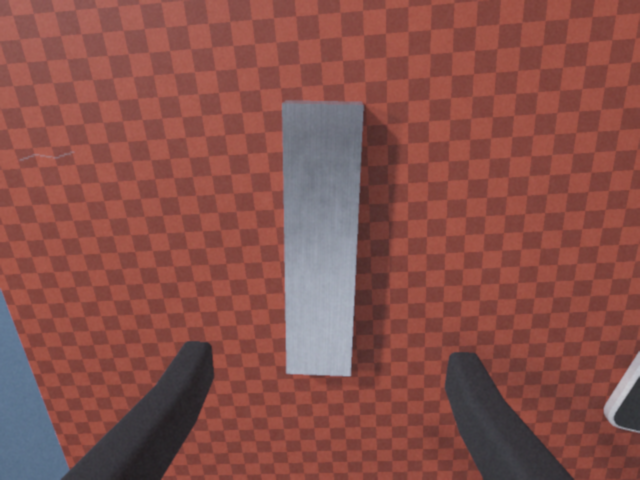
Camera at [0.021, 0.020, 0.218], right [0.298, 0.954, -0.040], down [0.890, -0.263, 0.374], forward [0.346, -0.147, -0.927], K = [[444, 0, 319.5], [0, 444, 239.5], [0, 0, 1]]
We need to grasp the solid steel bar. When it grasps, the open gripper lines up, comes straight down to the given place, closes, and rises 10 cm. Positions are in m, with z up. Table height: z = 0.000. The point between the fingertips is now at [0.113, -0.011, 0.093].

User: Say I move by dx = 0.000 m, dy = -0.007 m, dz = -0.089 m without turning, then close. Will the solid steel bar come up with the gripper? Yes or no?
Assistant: Yes

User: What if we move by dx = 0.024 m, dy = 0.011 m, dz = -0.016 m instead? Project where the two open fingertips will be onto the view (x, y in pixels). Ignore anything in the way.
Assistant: [272, 378] and [478, 387]

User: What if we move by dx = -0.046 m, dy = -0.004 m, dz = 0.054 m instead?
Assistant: [35, 355] and [442, 372]

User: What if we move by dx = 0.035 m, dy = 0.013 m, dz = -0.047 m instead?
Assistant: [294, 351] and [467, 358]
